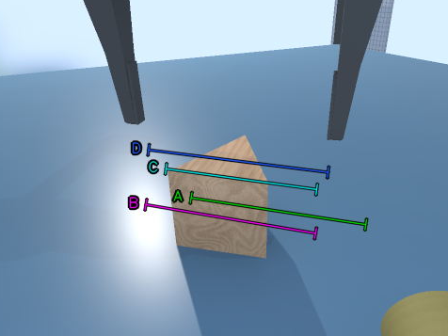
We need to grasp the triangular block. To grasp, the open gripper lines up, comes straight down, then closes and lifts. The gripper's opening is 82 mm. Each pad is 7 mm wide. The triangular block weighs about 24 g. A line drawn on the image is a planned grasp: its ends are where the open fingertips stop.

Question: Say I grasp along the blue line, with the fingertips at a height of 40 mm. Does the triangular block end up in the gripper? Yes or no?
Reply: No
